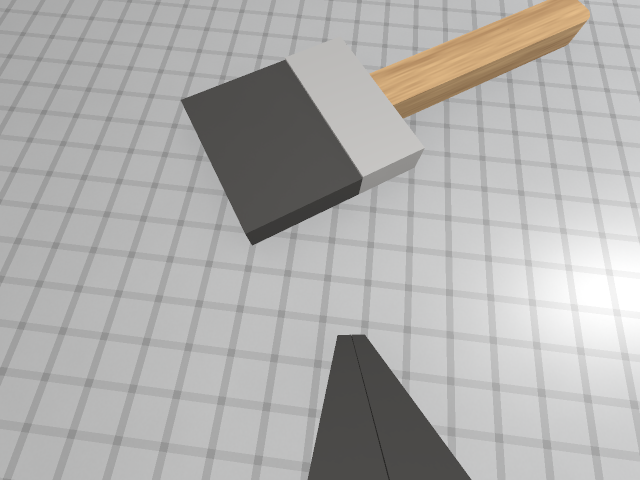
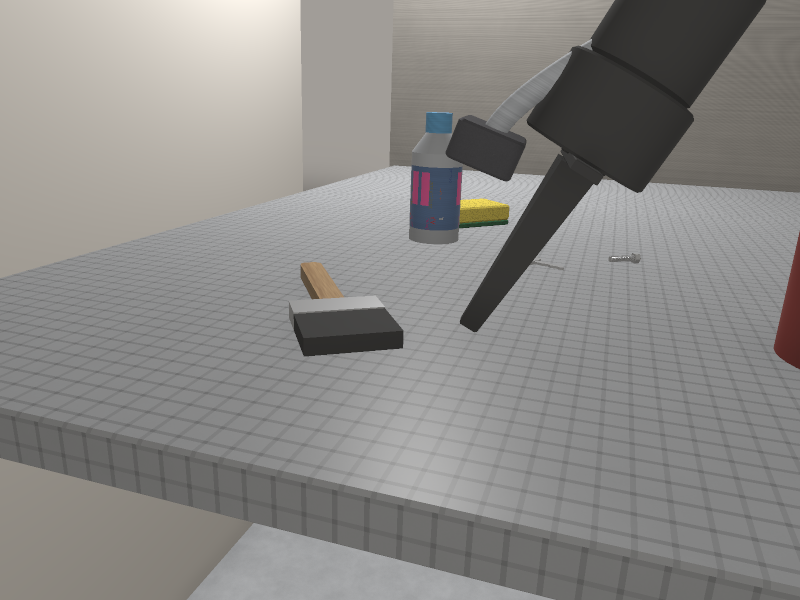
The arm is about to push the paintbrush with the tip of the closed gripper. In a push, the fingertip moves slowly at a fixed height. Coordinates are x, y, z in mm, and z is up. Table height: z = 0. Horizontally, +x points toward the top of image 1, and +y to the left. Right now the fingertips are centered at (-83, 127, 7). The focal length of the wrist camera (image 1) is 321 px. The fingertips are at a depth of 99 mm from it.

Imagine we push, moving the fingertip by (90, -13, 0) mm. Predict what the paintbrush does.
It slides along with almost no turn.

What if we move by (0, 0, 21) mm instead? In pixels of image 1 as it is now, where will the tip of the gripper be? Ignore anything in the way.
(358, 352)

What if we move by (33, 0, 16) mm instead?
(352, 235)
